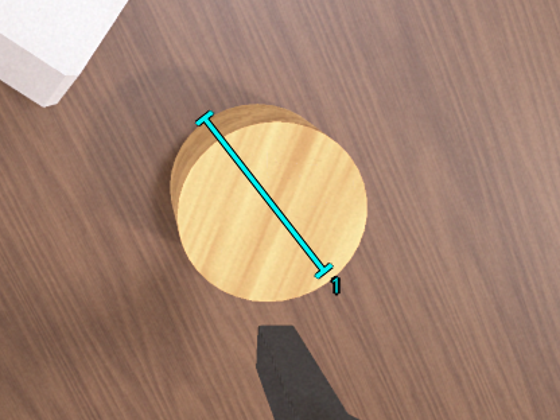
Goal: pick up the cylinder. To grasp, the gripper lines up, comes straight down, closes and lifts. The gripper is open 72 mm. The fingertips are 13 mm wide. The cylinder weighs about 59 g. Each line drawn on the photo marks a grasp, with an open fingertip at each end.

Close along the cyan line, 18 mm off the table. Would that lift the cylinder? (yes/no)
yes
